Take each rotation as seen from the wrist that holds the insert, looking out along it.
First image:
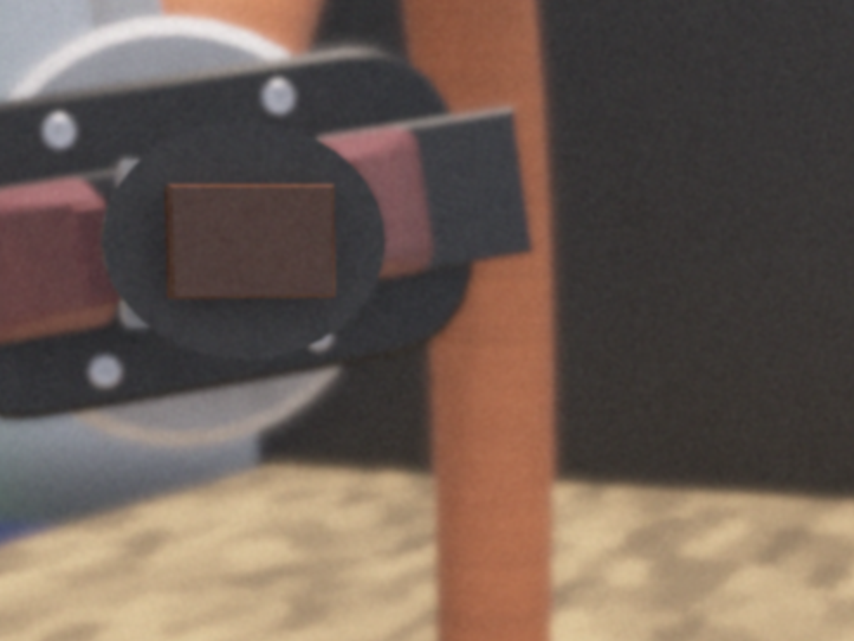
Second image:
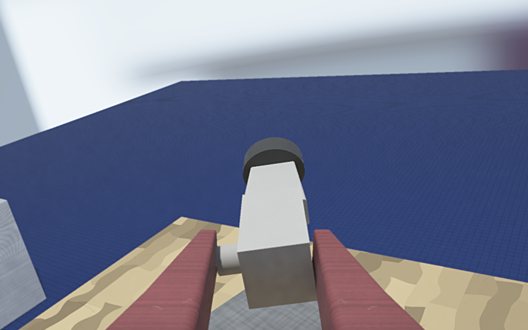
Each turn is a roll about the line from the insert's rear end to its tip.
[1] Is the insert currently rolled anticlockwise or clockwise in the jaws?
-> anticlockwise
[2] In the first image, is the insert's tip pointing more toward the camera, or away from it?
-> toward
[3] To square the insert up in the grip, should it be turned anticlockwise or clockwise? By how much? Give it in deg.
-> 9 degrees clockwise
